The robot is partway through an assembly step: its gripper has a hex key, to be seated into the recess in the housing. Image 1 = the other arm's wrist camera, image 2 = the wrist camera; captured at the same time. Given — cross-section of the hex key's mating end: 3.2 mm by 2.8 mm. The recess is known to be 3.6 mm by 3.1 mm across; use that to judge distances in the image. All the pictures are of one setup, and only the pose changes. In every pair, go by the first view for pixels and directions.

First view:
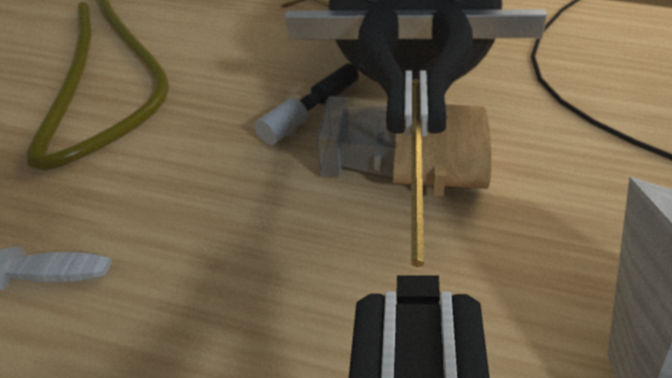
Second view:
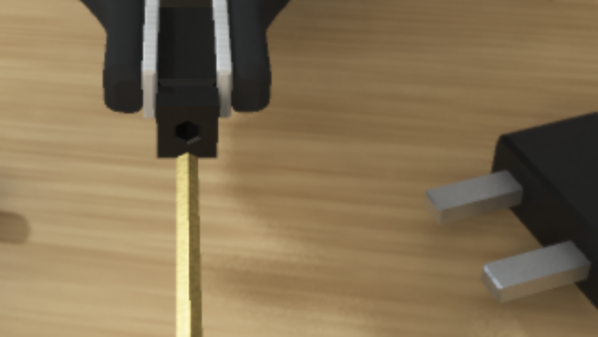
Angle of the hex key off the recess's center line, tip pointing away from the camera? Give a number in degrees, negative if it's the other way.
0.0

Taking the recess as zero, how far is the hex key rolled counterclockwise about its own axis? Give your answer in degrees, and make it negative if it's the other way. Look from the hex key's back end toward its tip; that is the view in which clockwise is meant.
0.0

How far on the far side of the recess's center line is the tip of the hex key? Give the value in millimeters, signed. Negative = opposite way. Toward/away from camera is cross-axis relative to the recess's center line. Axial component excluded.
0.0

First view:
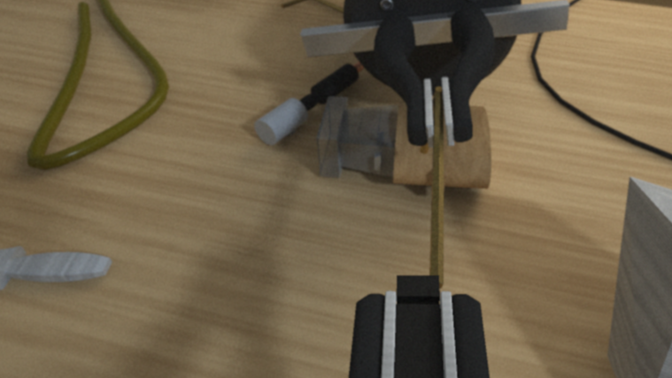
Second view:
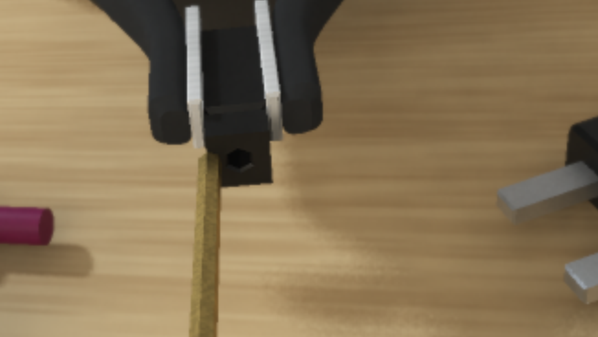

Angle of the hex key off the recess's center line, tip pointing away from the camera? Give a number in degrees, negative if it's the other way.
0.0

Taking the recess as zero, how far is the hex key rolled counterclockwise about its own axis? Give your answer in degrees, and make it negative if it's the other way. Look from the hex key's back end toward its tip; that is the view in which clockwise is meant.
10.6

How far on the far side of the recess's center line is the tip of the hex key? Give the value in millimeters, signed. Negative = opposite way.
-0.6

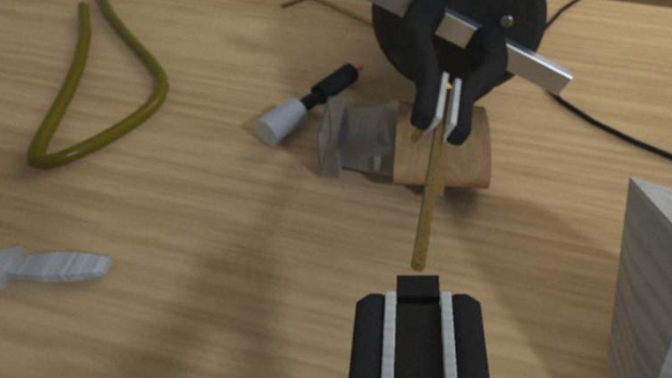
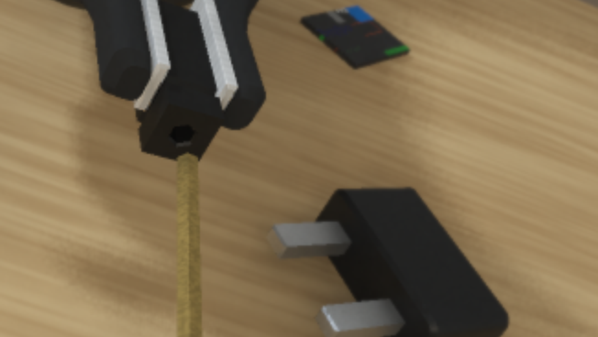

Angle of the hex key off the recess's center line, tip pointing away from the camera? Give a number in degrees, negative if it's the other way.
-0.3

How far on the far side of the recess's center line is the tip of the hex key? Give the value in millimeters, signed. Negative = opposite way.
0.1

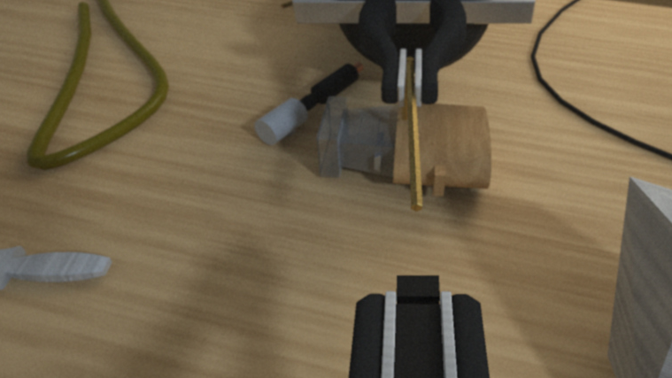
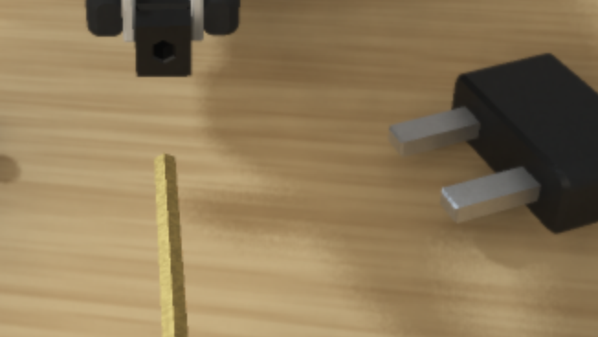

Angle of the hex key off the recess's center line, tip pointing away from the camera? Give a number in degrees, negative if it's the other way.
0.0

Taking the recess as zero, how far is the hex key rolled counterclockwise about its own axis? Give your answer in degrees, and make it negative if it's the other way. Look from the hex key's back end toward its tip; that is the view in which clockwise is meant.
4.9

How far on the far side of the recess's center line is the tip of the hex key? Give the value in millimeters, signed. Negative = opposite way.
1.7

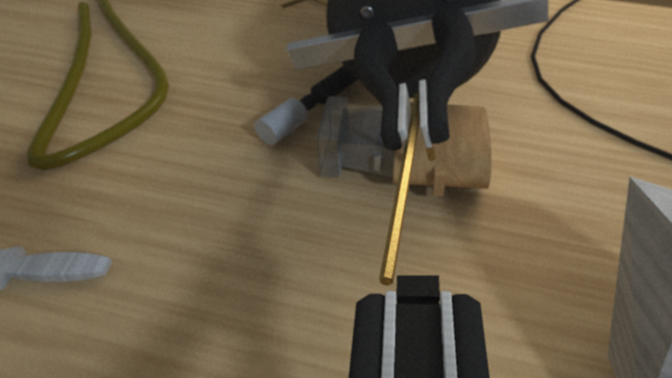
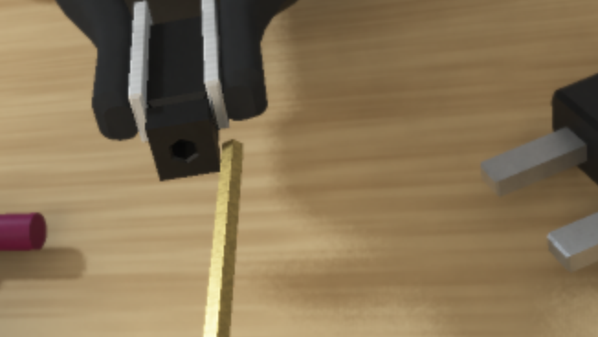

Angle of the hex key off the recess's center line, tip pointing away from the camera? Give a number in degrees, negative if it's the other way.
-1.7

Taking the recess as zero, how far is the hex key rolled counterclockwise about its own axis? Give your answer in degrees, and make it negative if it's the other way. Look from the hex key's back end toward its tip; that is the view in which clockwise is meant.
-11.7

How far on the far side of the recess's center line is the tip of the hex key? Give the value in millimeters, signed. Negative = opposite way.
-0.2
